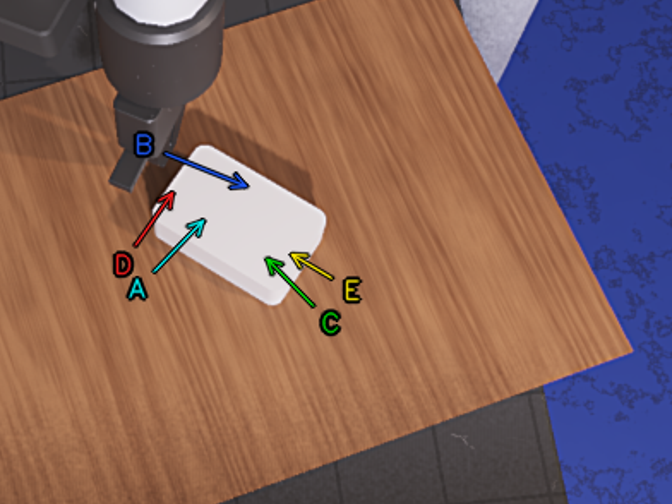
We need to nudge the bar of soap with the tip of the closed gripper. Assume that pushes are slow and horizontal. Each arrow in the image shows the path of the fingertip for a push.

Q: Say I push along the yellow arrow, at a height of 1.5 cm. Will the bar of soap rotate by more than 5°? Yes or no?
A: No
